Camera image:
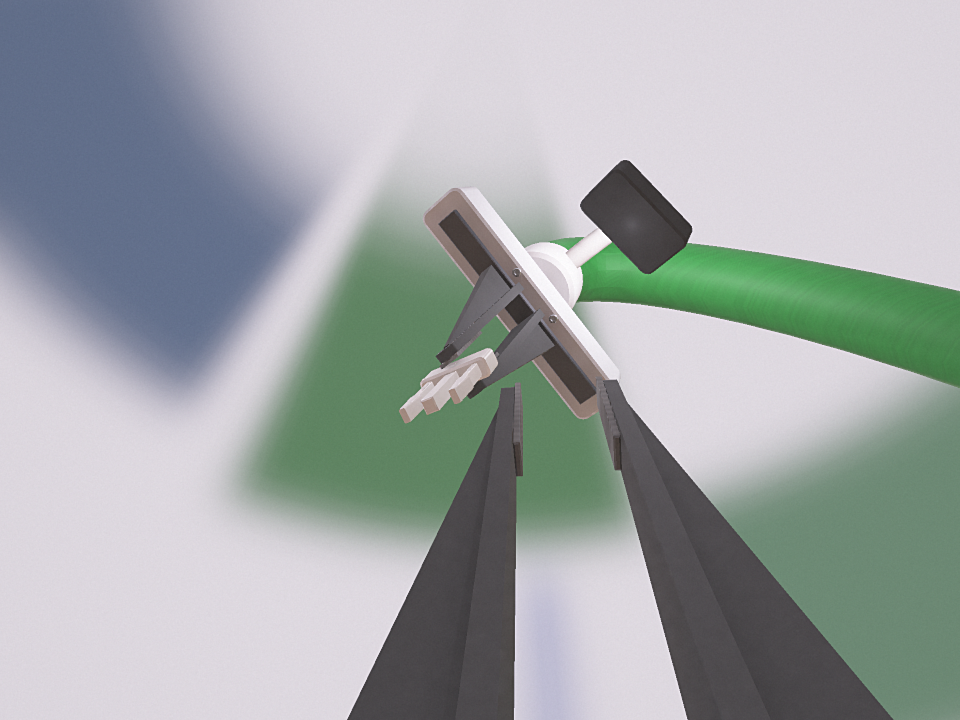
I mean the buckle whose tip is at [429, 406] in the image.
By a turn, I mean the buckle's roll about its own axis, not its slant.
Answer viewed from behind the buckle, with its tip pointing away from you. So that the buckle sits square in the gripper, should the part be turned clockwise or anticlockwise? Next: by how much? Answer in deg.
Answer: clockwise, 14°
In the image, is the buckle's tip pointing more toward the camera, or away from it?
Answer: toward
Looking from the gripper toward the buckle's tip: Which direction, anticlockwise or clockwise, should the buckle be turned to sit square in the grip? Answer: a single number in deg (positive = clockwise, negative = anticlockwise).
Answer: 14
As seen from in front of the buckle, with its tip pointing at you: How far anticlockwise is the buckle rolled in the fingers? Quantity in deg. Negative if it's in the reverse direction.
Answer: -14
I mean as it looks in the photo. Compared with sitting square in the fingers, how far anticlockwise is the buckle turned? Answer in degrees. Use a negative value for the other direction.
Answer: -14
